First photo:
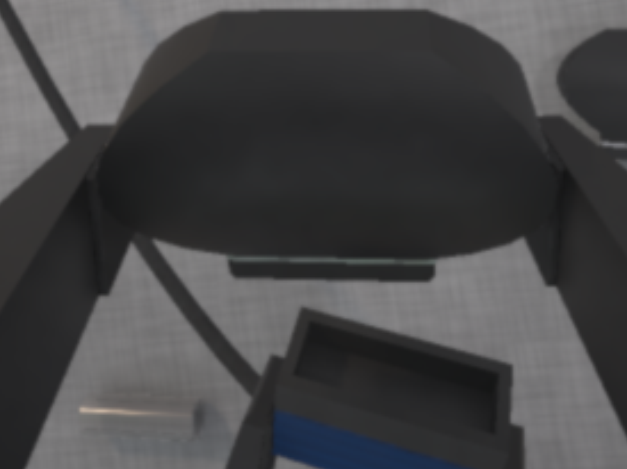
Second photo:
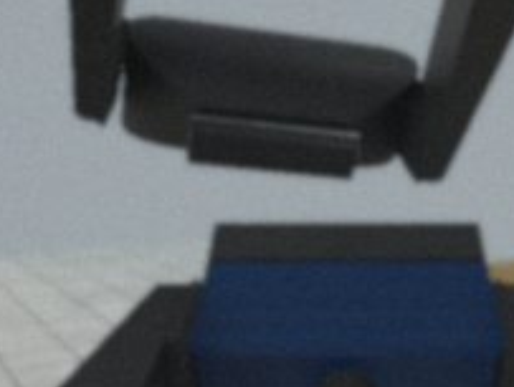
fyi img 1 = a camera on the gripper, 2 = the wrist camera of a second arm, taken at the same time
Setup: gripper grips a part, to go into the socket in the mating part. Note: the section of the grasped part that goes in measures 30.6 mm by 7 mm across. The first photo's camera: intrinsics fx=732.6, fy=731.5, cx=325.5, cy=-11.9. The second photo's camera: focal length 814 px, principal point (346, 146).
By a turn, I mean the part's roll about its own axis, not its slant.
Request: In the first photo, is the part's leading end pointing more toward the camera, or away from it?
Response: away
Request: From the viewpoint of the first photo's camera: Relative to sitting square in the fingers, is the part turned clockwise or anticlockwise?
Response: clockwise
